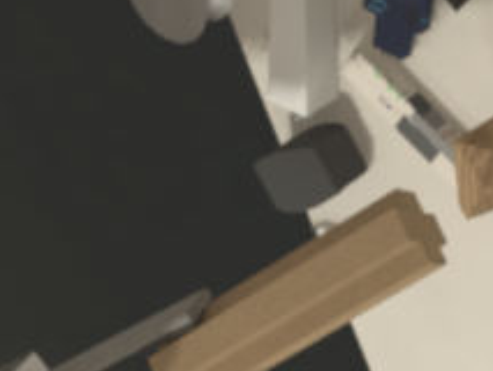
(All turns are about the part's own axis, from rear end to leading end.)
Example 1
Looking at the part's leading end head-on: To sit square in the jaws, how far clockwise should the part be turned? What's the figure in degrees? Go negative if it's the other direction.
-30.8

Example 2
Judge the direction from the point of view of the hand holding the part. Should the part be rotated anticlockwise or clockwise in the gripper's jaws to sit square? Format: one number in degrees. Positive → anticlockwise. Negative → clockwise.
-30.8

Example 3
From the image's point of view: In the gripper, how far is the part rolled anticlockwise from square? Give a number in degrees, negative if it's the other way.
-30.8

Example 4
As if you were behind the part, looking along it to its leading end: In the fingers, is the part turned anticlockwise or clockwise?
Anticlockwise
